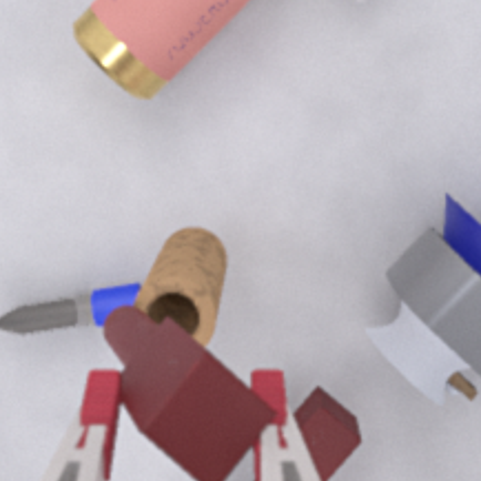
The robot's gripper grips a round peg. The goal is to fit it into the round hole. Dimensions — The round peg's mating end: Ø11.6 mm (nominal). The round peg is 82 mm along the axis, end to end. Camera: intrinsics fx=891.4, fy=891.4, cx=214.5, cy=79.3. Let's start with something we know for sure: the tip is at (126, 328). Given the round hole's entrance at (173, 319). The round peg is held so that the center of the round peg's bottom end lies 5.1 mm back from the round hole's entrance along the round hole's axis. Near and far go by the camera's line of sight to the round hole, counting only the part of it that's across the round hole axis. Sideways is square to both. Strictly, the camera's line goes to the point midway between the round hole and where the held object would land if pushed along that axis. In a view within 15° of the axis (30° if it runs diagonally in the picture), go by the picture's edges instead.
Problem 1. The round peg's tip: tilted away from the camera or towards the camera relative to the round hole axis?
Away
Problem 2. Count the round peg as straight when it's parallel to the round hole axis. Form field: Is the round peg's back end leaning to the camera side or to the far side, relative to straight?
The back end leans 14° to the camera side.
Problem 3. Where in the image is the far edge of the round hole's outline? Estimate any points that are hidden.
(163, 342)
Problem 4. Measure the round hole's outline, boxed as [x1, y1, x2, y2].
[147, 293, 199, 344]
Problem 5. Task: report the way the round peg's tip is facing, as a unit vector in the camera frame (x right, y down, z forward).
[-0.26, 0.08, 0.96]
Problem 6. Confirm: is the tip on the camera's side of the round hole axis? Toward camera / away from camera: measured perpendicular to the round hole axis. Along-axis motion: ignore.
No
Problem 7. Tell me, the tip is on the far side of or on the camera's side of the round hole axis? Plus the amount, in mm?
Far side, 5 mm
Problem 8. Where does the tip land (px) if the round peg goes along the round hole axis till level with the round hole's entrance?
(129, 321)
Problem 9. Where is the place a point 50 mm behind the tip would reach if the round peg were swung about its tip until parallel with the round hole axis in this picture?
(84, 413)
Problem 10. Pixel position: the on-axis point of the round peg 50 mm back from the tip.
(168, 376)
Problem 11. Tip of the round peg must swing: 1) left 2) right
2
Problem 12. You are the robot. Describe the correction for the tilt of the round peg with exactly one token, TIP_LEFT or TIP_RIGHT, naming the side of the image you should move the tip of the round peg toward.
TIP_RIGHT
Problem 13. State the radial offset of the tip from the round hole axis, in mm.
11 mm
